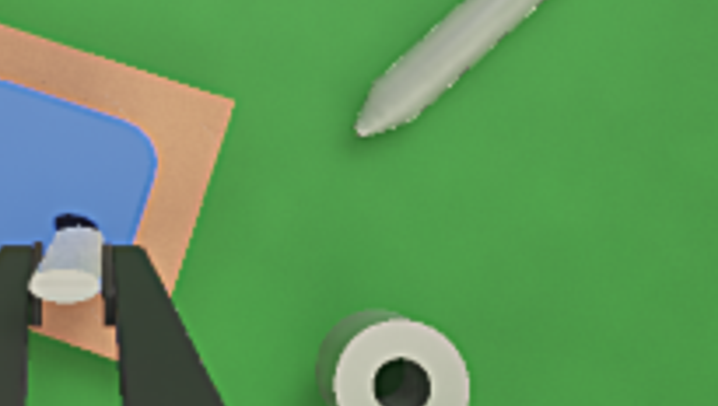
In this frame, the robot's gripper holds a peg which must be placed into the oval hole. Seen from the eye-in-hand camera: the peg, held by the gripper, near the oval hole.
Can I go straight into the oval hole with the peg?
No. Roll the peg 19 deg clockwise, as seen from its back end. Then guide it straight in.
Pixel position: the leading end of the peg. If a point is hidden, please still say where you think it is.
[78, 237]
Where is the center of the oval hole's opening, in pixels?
[76, 228]
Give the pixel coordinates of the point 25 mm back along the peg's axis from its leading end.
[75, 250]
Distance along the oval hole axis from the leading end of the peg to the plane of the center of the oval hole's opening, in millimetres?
Unclear when looking along the axis: about 28 to 54 mm. A look from the side would help.
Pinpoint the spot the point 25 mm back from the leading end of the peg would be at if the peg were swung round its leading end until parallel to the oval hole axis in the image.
[80, 246]
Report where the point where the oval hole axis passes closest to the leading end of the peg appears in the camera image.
[77, 236]
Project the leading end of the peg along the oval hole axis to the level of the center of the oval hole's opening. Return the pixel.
[77, 229]
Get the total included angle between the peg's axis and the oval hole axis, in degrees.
2
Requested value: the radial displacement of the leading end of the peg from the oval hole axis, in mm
0
